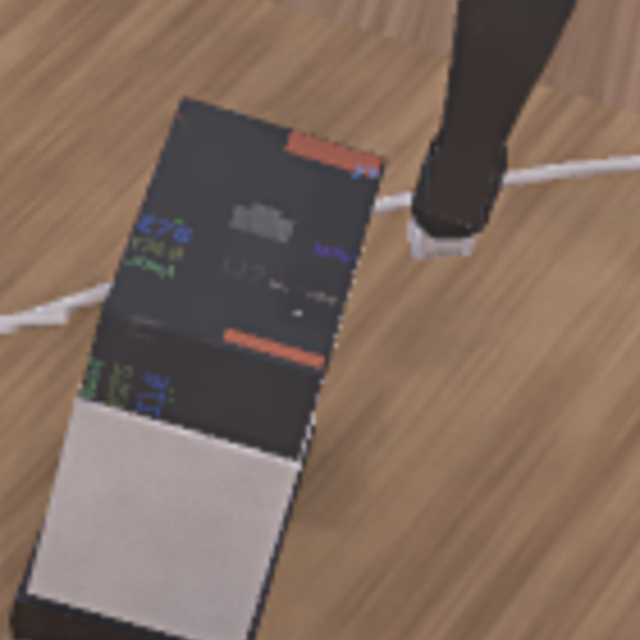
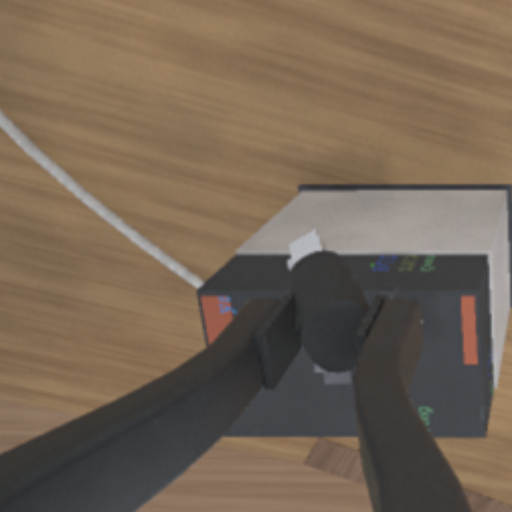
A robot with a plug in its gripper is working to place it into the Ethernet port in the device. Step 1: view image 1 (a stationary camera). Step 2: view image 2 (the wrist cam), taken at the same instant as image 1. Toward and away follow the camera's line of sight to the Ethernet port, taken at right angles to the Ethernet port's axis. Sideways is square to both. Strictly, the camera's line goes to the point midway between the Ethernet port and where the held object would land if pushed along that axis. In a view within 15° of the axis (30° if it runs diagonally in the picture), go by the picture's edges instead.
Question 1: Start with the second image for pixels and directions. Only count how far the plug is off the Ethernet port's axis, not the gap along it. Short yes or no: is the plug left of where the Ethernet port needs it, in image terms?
Yes
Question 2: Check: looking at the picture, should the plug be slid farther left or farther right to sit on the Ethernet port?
Farther right
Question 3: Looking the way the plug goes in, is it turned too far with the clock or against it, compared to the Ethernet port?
Against it
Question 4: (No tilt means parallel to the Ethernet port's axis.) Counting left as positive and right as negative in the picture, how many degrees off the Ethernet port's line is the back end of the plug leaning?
-21°
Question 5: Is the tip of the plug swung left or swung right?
It's swung left.
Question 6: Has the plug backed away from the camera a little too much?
No
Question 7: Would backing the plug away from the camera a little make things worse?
No
